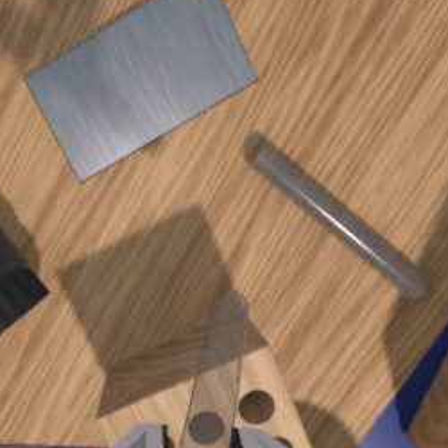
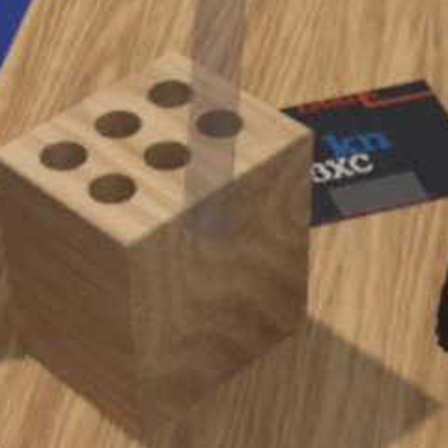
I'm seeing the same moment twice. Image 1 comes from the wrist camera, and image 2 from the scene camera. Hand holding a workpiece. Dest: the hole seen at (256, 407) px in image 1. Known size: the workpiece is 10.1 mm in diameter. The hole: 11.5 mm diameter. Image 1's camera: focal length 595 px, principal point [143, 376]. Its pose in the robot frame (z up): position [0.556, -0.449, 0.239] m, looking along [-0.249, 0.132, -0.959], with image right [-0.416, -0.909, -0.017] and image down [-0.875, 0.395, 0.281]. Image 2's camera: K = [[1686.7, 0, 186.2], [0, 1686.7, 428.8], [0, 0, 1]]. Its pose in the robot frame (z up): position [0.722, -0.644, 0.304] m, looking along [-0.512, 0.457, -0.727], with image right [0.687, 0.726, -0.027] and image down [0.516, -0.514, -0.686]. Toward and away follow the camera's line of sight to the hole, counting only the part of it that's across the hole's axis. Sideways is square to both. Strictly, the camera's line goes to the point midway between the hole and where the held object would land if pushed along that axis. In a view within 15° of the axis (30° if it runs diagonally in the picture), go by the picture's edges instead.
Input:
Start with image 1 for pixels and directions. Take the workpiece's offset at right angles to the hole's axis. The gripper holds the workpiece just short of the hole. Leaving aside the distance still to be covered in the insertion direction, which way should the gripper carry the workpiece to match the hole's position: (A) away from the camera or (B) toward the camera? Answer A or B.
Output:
A

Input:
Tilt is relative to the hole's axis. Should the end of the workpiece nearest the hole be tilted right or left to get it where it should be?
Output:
left

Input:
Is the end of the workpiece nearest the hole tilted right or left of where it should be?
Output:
right

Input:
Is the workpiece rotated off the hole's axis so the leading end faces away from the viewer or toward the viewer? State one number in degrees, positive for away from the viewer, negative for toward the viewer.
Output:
-8.8

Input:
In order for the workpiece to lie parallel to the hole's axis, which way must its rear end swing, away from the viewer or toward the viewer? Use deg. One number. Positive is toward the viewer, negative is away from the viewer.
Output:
8.8

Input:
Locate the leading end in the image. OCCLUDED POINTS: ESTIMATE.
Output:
[230, 306]

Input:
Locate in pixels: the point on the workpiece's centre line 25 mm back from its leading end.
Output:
[222, 350]

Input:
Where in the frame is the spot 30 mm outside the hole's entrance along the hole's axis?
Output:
[275, 445]

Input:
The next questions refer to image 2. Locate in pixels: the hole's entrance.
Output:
[112, 188]

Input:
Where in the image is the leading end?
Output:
[205, 229]

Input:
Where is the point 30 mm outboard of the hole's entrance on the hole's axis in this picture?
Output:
[104, 78]

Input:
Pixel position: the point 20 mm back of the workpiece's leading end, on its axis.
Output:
[211, 138]

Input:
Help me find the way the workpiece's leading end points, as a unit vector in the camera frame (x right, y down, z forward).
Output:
[-0.06, 0.88, 0.47]

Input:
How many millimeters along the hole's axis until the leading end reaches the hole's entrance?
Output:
11.3 mm

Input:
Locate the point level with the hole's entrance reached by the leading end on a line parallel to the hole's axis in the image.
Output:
[206, 269]

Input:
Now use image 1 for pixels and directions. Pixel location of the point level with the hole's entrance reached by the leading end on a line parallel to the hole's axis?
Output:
[226, 299]

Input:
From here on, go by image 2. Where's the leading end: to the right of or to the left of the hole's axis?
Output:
Right
